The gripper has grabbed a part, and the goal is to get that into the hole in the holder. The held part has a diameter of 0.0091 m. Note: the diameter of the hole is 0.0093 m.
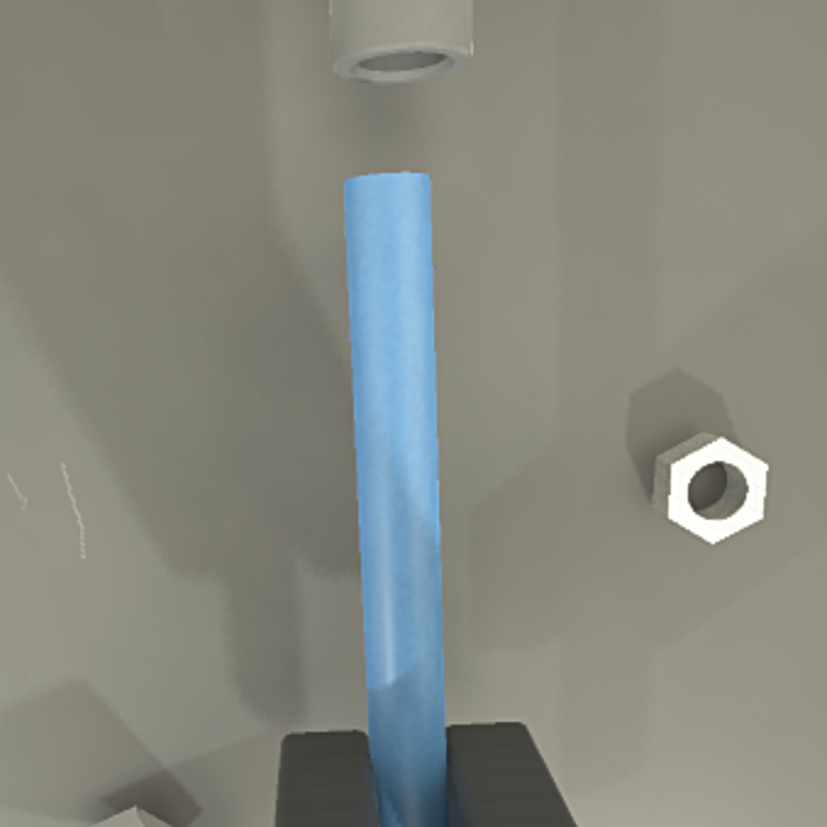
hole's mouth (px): (402, 67)
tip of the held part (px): (386, 179)
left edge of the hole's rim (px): (356, 70)
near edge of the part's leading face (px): (385, 173)
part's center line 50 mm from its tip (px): (403, 631)
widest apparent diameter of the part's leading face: 86 px
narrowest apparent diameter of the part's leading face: 12 px
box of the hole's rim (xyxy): [357, 54, 448, 78]
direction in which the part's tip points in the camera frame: [-0.05, -0.98, -0.19]
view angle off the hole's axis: 76 deg
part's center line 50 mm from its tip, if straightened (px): (403, 630)
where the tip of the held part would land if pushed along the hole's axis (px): (382, 69)

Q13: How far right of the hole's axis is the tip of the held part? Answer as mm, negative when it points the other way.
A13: -2.0
